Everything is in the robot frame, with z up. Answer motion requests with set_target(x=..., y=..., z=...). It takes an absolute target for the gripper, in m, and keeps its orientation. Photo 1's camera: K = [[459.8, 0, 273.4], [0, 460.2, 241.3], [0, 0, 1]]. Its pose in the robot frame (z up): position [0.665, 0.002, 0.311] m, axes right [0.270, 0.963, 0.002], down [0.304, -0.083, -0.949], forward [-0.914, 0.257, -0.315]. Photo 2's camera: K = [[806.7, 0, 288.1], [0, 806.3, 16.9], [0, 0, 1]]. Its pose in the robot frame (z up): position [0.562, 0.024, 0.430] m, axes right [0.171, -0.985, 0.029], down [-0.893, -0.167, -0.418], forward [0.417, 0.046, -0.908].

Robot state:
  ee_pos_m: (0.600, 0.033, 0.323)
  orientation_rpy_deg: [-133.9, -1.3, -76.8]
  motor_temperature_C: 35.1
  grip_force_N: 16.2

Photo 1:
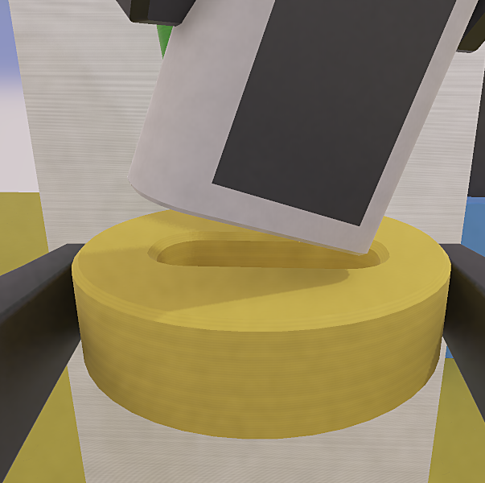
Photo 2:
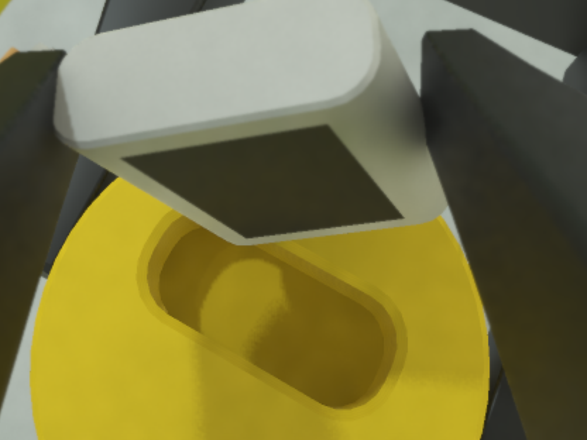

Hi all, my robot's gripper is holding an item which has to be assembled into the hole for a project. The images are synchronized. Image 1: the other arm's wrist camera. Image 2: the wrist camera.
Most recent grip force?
16.2 N
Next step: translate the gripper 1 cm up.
set_target(x=0.600, y=0.033, z=0.333)
